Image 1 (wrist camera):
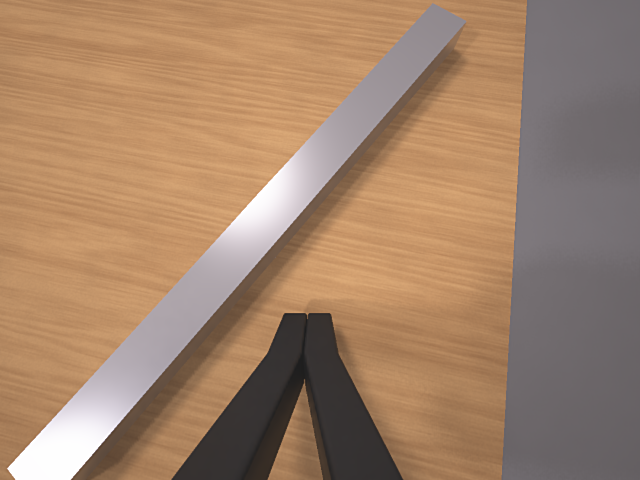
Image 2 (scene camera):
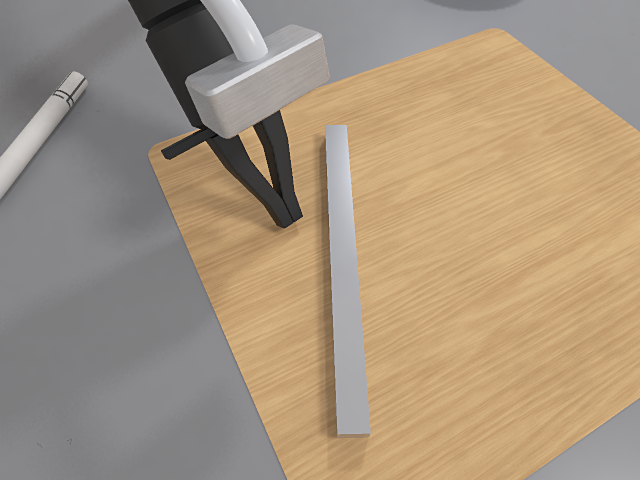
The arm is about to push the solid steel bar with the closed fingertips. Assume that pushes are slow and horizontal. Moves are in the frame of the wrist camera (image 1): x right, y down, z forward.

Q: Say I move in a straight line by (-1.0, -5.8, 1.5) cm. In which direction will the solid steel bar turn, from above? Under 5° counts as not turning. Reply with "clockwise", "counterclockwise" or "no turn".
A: no turn

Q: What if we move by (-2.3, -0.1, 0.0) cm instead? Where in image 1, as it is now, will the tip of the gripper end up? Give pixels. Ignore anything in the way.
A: (242, 326)

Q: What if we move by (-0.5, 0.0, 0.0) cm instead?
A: (292, 328)

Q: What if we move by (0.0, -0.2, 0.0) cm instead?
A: (307, 323)

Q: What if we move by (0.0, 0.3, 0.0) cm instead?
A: (307, 337)

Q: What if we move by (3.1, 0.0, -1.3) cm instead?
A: (406, 341)
